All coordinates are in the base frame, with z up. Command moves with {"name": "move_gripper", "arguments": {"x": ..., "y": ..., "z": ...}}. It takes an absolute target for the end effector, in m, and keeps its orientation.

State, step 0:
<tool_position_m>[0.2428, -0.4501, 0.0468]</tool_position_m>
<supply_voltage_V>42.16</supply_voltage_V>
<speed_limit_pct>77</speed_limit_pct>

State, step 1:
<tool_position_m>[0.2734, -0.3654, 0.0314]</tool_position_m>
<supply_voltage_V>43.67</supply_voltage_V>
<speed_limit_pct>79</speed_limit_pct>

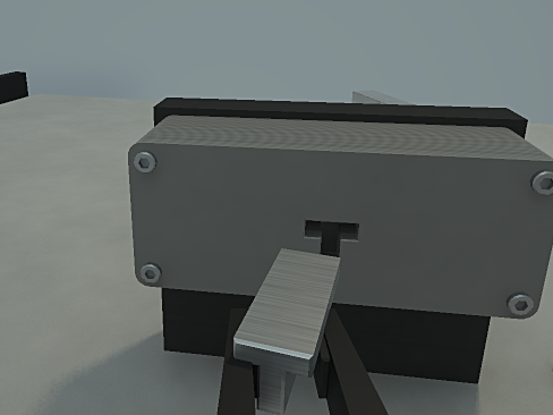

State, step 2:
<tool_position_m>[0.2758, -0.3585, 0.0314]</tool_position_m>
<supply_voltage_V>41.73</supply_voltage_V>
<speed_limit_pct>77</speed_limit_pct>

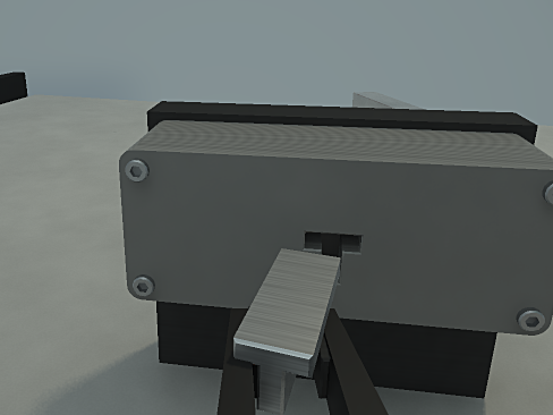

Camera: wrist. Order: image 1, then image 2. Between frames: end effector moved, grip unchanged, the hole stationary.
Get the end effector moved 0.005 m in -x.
{"name": "move_gripper", "arguments": {"x": 0.2708, "y": -0.3585, "z": 0.0314}}
